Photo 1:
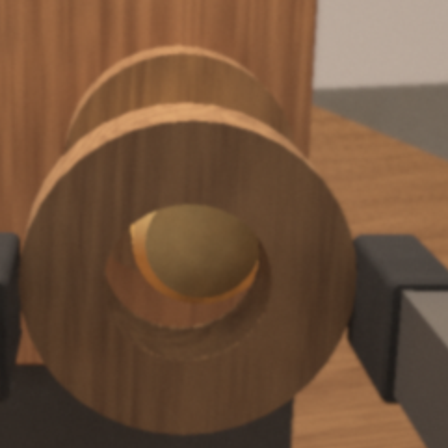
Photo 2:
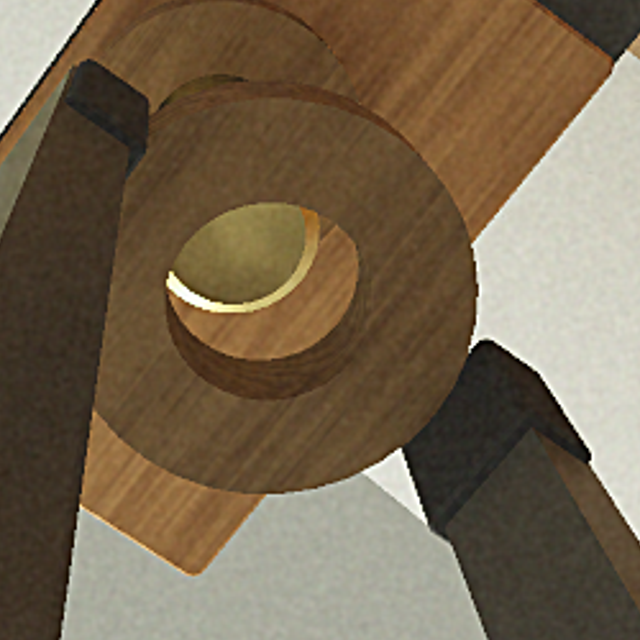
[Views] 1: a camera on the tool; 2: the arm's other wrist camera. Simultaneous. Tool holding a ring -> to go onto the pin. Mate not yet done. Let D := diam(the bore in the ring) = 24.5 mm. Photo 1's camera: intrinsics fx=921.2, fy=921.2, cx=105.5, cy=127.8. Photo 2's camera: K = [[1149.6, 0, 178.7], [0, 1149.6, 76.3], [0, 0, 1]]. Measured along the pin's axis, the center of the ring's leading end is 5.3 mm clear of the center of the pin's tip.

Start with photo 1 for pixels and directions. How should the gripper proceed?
Move the ring 4 mm right and 1 mm to the far side. Then guide it straight on.
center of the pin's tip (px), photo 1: (203, 243)
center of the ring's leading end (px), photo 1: (181, 255)
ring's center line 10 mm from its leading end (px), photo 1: (187, 281)
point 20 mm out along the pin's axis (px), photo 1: (218, 293)
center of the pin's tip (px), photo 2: (233, 237)
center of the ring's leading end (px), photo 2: (261, 269)
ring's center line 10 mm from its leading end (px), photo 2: (268, 299)
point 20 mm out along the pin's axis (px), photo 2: (243, 297)
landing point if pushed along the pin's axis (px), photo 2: (258, 254)
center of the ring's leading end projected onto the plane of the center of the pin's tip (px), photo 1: (178, 243)
